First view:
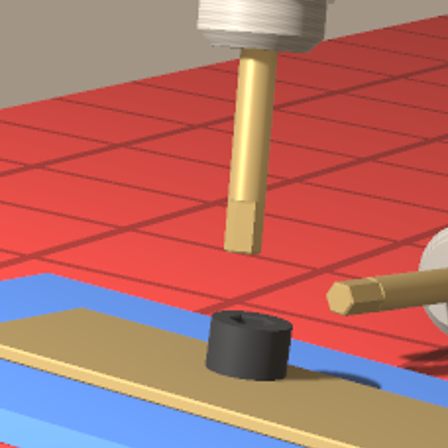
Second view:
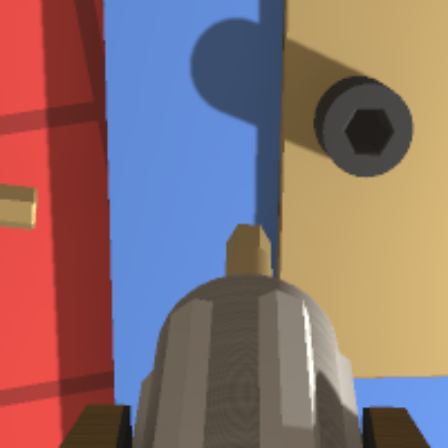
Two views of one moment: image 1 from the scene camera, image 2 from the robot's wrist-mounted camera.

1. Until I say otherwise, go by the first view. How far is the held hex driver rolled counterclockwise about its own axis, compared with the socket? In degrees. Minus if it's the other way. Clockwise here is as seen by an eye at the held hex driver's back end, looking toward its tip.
1
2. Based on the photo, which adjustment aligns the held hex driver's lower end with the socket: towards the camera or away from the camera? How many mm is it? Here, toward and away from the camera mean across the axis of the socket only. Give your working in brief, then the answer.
The first view: tip at (242, 253), socket at (252, 320)
The second view: tip at (248, 241), socket at (368, 131)
Let g be the gap along the axis, d the offset away from the first view's camera, and s the offset to the right in the first view
s ≈ -3.4 mm
In the first view it looks 12.4 mm out along the axis: 0.98 g + 0.21 d = 12.4
In the second view it looks 25.3 mm across the axis (down is positive): 0.95 d - 0.33 s = 25.3
Solving: g = 7.2 mm, d = 25.5 mm
=> Towards, 25.5 mm
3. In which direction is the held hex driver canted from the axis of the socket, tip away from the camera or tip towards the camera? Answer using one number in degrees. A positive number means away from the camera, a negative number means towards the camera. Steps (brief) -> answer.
If it were straight, the held hex driver would be seen about 79° from end-on
It's seen about 88° from end-on
Its back end leans 88 - 79 = 9° away from the camera, so its tip points towards the camera
=> -9
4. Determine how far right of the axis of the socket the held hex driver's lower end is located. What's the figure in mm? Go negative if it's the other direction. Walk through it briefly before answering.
Tip at (242, 253), socket at (252, 320)
Gap along the axis ≈ 7.1 mm
Pushed straight in, it lands at (237, 289)
Its miss has a component of 18.2 px left
Scale that way ≈ 5.41 px/mm
Offset = 18.2 / 5.41 = 3.4 mm
=> -3.4
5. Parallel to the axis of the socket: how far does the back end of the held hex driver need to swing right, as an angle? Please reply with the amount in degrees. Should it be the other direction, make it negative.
2
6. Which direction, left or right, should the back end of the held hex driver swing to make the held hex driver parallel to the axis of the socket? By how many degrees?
Right, 2 deg
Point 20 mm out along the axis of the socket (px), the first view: (265, 213)
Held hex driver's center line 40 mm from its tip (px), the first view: (259, 42)
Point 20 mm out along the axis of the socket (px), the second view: (394, 155)
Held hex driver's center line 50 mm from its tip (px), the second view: (247, 388)
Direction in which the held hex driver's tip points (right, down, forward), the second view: [-0.04, -0.51, 0.86]
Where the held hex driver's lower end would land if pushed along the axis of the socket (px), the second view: (243, 230)
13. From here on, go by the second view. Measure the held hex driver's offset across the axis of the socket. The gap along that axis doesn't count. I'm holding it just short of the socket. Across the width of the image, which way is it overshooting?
To the left.
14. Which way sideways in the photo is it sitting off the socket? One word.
left
